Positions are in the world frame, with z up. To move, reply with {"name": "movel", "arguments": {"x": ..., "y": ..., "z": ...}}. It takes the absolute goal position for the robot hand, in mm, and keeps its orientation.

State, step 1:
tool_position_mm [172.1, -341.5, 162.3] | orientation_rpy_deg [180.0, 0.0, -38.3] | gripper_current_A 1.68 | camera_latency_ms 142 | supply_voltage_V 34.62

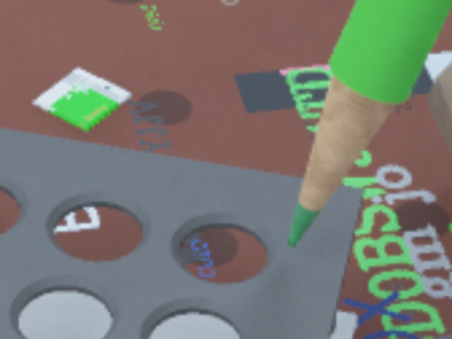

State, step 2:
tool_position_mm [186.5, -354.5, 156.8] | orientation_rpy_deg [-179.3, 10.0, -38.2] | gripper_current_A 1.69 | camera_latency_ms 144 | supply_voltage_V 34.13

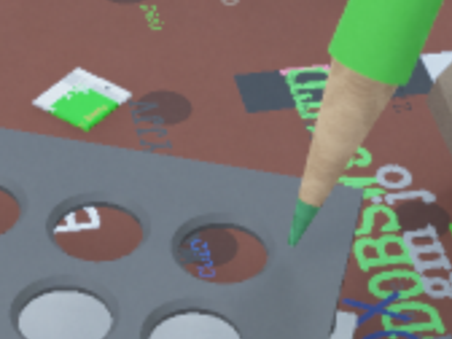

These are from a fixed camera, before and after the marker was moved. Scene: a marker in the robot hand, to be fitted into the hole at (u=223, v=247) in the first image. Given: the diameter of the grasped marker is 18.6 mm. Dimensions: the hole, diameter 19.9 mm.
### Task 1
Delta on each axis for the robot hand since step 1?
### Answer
[14.4, -13.0, -5.5]

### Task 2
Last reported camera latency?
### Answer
144 ms
